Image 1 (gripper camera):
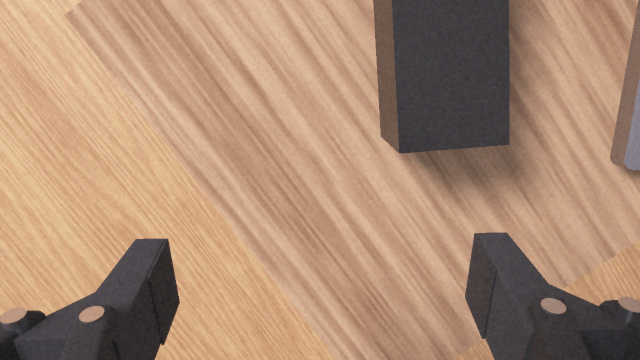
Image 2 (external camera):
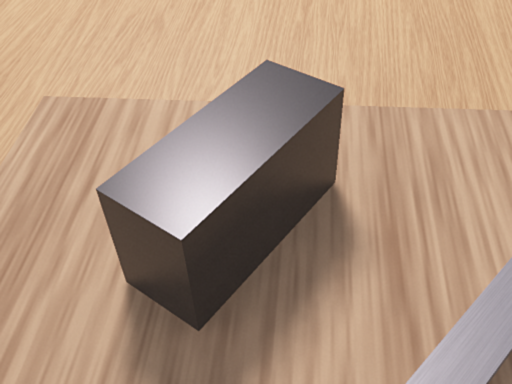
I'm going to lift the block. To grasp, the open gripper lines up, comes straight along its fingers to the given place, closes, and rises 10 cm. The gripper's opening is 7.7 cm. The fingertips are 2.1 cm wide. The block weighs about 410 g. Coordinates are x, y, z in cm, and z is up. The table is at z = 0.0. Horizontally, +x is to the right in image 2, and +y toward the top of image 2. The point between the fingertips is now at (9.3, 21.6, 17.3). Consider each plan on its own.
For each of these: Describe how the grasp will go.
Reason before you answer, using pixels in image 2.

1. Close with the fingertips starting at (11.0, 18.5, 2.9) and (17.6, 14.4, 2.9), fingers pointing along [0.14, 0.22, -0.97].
Open fingertips: (64, 277) and (196, 353)
Their height above the table: 2.9 cm
Way in: clear.
Between the pads: nothing. They close 1.2 cm to the side of it.
Answer: The fingers miss it, and close on air.

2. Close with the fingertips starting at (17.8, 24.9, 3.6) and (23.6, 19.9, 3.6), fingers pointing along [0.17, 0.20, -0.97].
Open fingertips: (213, 170) and (331, 238)
Their height above the table: 3.6 cm
Way in: a finger hits the block at (180, 141).
Answer: A finger hits the block on the way in.
